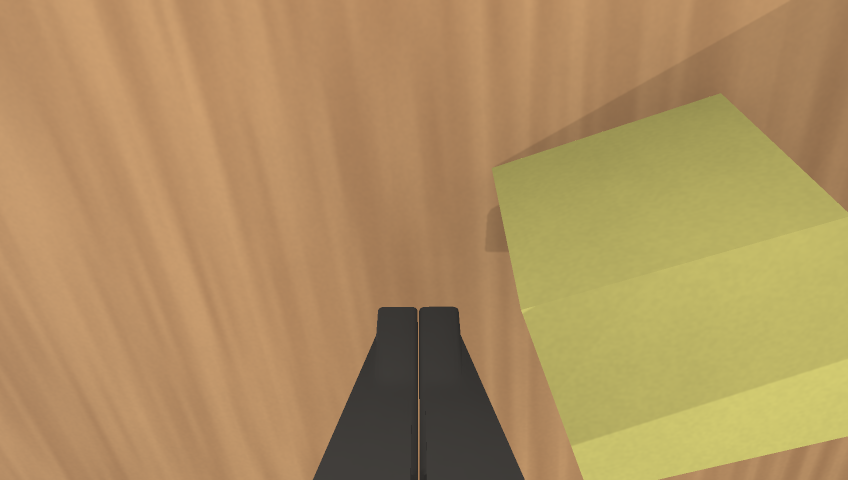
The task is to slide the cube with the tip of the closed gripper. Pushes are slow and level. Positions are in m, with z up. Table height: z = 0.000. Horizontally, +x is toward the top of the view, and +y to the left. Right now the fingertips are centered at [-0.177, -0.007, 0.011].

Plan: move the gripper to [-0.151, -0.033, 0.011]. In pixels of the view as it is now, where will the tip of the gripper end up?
[610, 181]

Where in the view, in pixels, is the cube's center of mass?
[656, 288]

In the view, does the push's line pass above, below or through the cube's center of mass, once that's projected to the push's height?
Above it

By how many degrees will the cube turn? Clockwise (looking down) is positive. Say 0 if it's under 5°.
45
